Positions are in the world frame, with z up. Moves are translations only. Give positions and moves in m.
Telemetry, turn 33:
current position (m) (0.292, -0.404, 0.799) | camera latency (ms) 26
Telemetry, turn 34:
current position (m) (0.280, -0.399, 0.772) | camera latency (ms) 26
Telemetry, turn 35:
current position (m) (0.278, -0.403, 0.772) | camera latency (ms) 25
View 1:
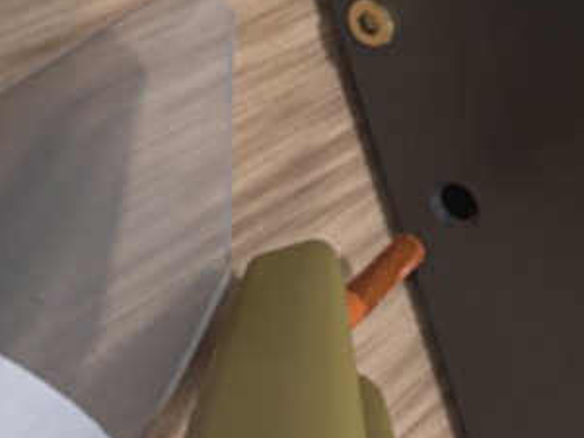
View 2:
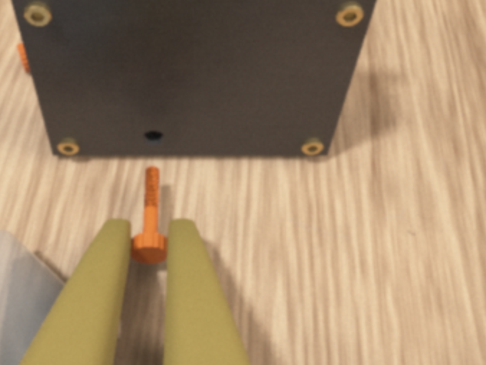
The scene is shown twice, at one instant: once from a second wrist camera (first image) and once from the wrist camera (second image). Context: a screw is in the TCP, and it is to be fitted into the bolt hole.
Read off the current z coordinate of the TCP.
0.772
